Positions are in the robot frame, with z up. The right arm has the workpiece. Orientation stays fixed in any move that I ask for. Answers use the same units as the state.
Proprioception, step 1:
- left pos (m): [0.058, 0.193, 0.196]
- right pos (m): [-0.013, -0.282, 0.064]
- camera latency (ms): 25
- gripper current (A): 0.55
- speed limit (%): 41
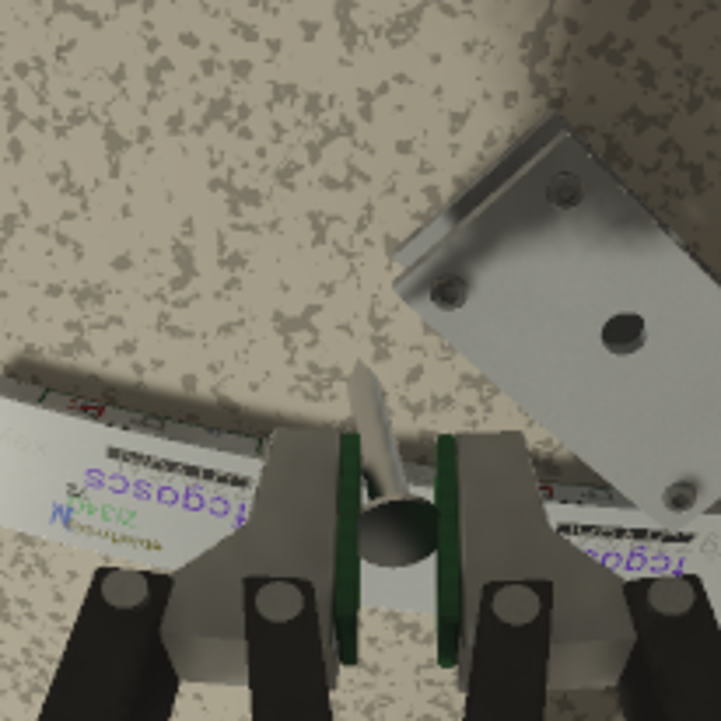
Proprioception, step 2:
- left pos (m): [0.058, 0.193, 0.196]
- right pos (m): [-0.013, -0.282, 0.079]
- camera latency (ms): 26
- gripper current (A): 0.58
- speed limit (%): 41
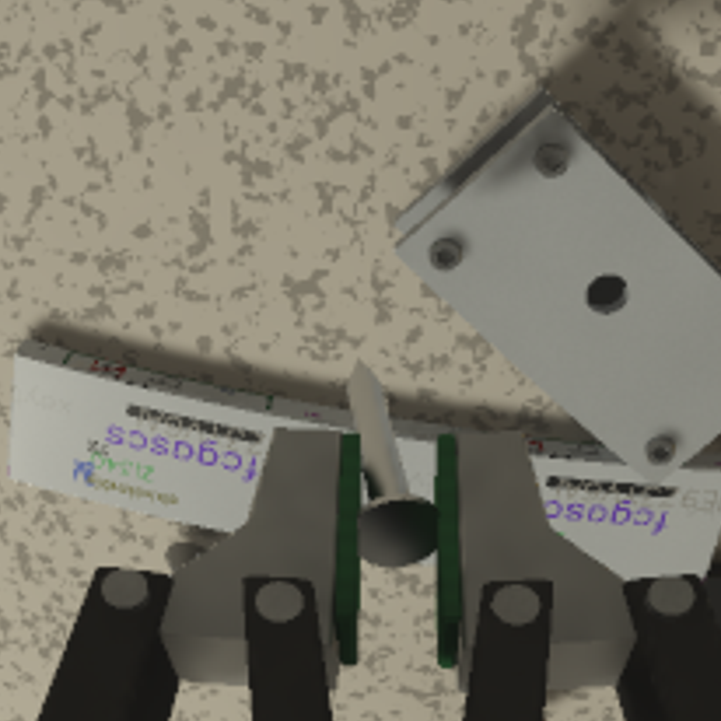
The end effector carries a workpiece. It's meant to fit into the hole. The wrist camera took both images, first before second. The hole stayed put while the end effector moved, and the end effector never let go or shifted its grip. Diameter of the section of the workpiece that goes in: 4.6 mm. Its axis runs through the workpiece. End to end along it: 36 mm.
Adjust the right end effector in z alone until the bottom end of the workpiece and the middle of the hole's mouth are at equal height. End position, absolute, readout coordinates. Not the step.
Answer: [-0.013, -0.282, 0.057]
